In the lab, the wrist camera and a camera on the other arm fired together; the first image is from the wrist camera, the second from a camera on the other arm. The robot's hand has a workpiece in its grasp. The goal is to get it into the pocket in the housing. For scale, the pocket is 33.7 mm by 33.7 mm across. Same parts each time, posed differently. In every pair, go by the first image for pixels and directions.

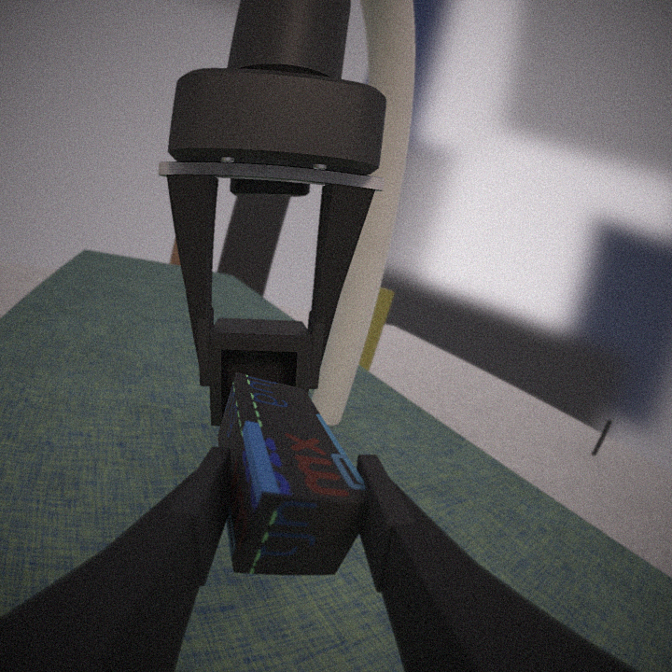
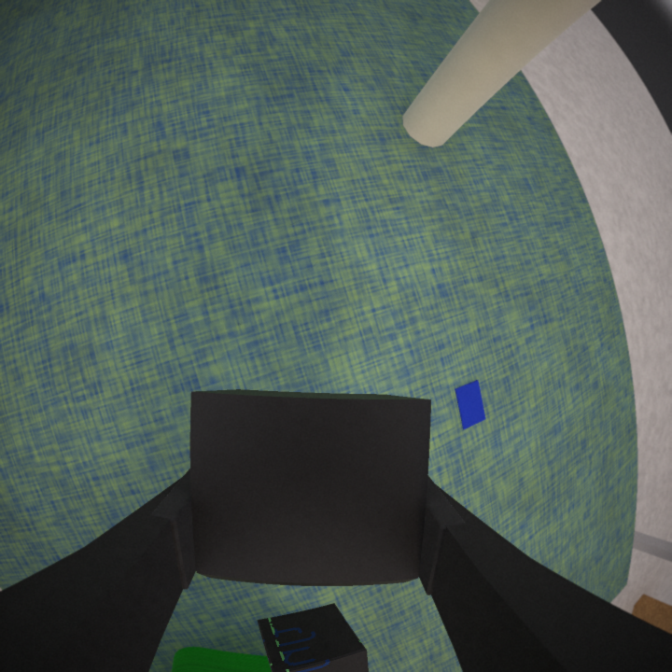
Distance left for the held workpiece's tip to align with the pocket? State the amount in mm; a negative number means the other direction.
+0.6
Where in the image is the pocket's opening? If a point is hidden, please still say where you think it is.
(258, 386)
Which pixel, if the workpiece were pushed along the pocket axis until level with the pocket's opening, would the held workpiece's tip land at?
(259, 382)
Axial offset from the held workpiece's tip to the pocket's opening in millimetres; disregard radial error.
31.6 mm

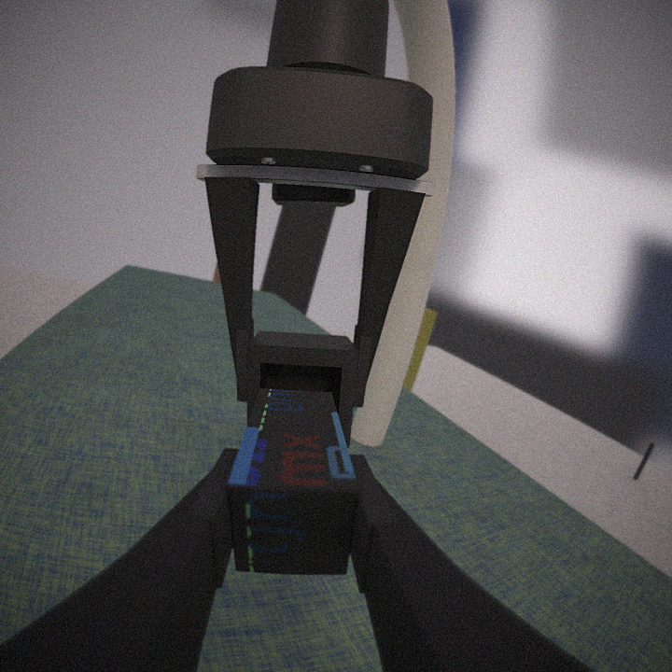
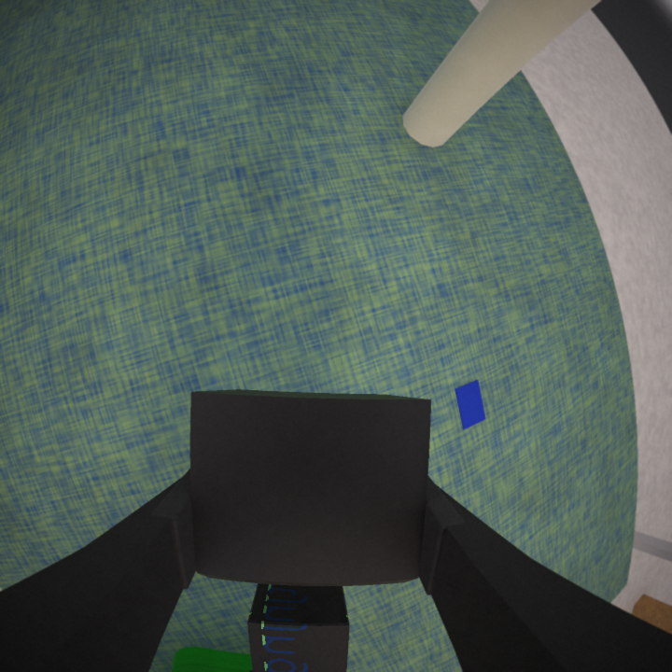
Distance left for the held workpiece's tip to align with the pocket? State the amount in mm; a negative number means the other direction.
-1.7
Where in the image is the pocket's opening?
(299, 403)
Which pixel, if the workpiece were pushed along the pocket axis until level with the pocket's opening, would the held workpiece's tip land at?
(295, 405)
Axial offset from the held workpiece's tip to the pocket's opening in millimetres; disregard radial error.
18.9 mm

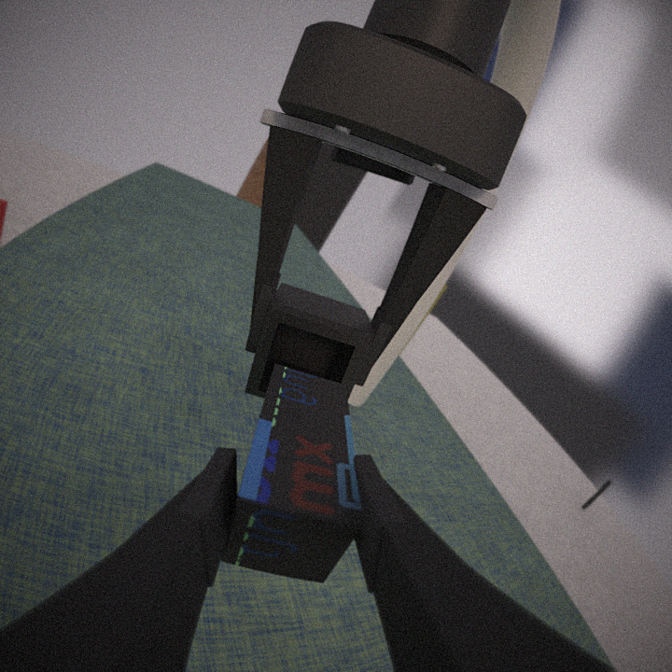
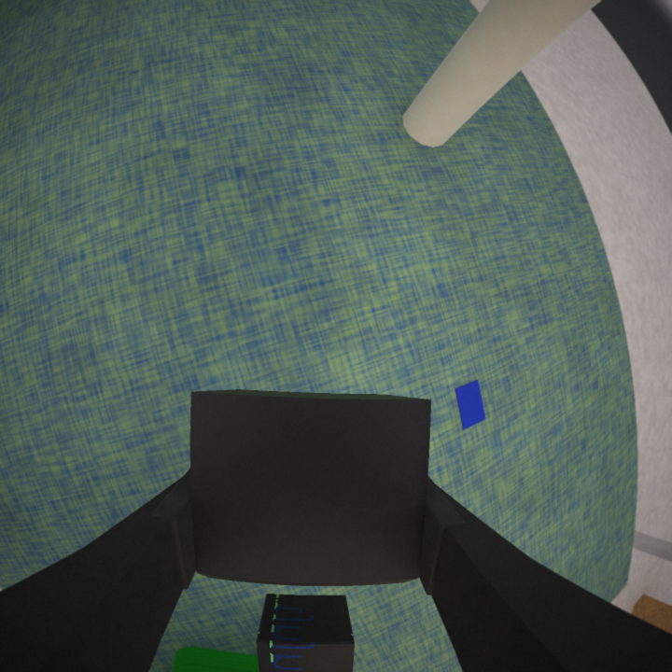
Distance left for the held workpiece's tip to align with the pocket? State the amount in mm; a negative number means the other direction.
-0.2
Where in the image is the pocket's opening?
(305, 369)
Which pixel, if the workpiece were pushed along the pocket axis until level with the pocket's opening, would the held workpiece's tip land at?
(304, 372)
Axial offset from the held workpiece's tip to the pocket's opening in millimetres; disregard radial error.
26.7 mm
